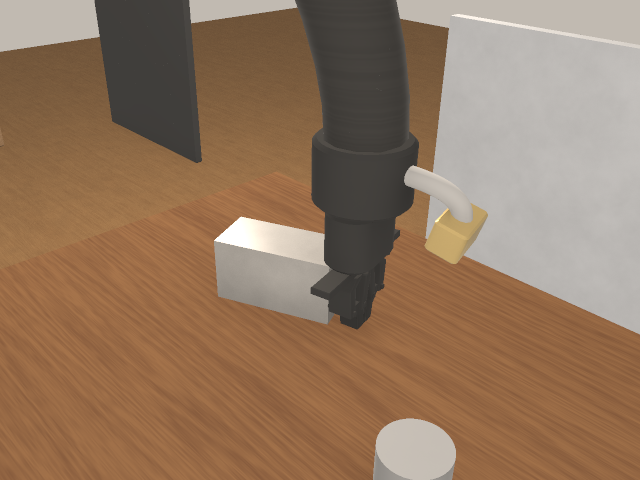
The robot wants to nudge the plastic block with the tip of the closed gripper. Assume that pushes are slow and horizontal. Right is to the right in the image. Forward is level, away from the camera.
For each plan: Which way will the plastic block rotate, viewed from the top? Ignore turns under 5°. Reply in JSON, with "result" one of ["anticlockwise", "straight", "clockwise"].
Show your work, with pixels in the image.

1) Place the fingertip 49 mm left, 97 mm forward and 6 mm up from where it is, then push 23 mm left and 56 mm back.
Center of mass: [282, 268]
Path: [297, 250] to [267, 283]
Looking along the push, its line passes 13 mm right of the center of mass.
Pushing on the right turns it counterclockwise.
Answer: {"result": "anticlockwise"}
